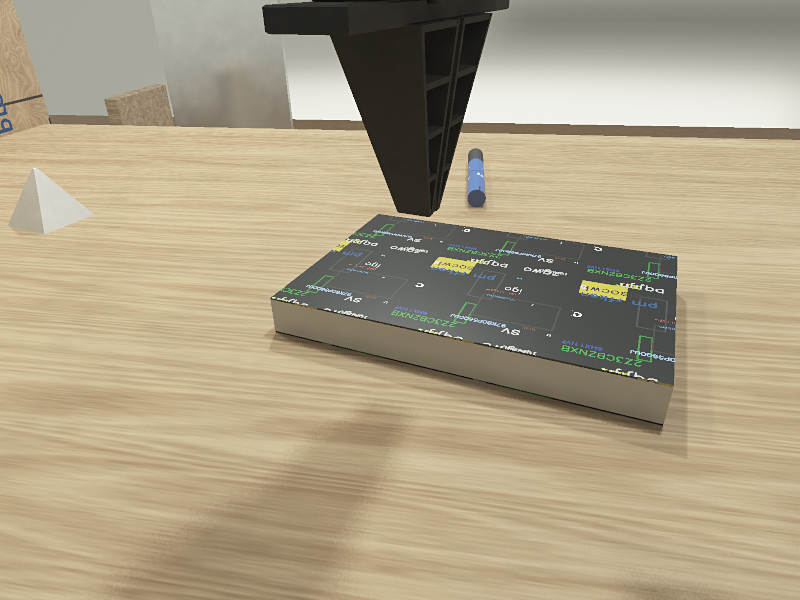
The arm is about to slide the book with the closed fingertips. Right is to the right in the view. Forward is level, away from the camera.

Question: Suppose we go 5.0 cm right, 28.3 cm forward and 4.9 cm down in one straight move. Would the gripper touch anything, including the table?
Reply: No
